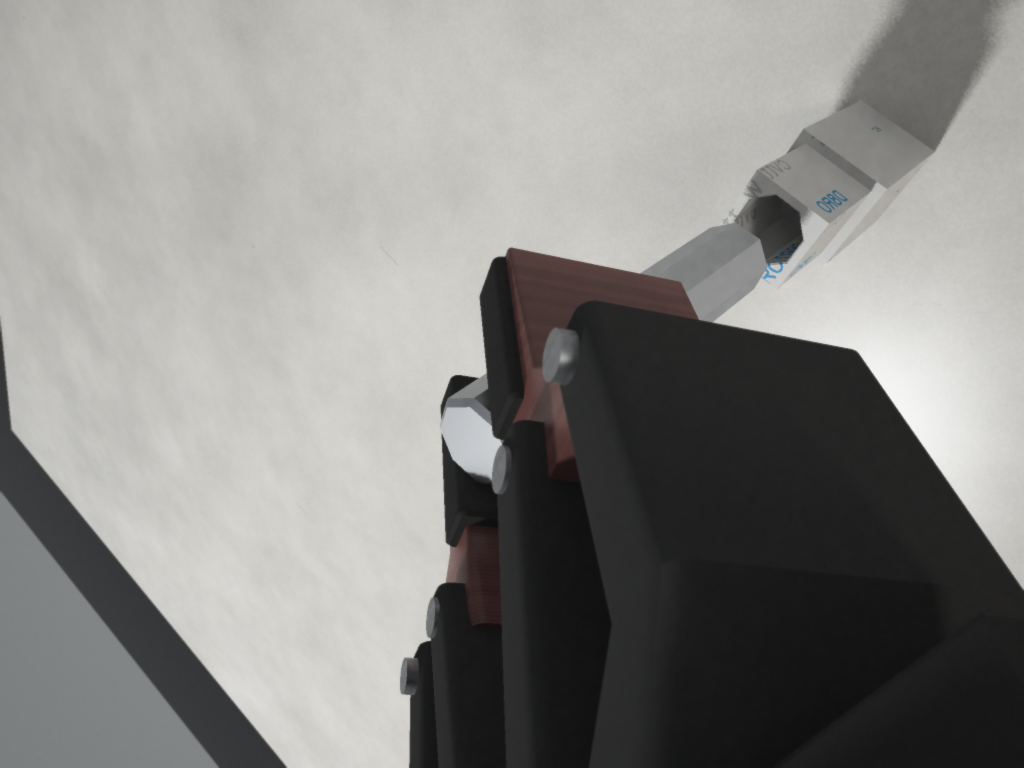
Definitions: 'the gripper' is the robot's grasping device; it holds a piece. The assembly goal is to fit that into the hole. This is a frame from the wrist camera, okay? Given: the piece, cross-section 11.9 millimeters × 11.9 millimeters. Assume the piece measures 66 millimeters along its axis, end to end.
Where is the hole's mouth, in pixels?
(767,230)
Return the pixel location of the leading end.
(734,256)
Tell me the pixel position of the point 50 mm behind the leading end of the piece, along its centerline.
(555,386)
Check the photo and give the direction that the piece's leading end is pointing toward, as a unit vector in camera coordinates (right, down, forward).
[0.64, -0.44, 0.63]
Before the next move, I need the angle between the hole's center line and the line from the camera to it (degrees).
27 deg
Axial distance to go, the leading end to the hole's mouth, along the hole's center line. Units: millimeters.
12 mm
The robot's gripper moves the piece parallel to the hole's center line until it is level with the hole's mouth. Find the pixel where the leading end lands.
(762,237)
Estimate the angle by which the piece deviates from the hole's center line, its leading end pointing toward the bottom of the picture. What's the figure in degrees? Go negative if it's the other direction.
-4
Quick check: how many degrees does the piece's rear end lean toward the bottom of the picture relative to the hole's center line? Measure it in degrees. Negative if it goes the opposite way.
4
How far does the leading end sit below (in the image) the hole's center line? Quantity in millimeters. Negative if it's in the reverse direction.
1
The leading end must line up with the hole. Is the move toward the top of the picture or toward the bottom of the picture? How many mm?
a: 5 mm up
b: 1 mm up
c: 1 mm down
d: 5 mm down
b
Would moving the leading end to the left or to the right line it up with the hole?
Right
